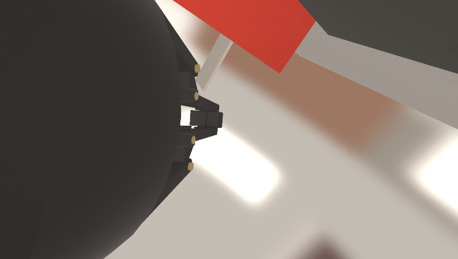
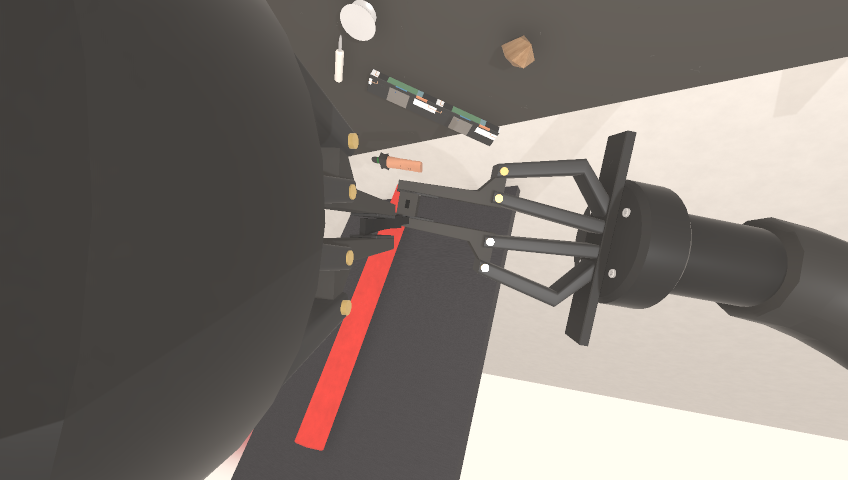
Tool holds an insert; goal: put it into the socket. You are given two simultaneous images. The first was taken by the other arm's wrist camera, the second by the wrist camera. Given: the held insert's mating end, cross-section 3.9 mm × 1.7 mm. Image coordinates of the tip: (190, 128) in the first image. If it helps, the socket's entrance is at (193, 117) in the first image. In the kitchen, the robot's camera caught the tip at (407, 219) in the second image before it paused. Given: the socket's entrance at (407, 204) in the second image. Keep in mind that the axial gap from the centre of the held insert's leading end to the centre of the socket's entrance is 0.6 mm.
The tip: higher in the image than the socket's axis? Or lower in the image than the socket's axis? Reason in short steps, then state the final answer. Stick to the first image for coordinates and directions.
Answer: Tip at (190, 128), socket at (193, 117)
Gap along the axis ≈ 0.6 mm
Pushed straight in, it lands at (191, 128)
Its miss has a component of 10.3 px down in the image
Scale that way ≈ 1.24 px/mm
Offset = 10.3 / 1.24 = 8.3 mm
Final answer: Lower
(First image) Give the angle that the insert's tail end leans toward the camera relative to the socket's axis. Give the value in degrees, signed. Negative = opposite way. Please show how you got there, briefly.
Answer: Tip at (190, 128)
10 mm back along its center line: (181, 127)
If it were straight, that would be at (180, 127)
The difference has a component of 1.5 px away from the camera
At about 0.68 px/mm, that's 1.5 / 0.68 = 2.2 mm
Its tail end leans asin(2.2 / 10) = 13° that way, so its tip points toward the camera
Final answer: -13
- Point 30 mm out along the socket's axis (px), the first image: (162, 115)
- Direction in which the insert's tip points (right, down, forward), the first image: [0.84, 0.02, -0.54]
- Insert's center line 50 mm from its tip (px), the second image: (370, 225)
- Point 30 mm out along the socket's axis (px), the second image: (401, 202)
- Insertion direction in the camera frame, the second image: [0.04, -0.08, 1.00]
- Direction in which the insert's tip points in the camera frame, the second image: [0.26, -0.10, 0.96]
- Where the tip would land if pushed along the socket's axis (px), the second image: (407, 219)
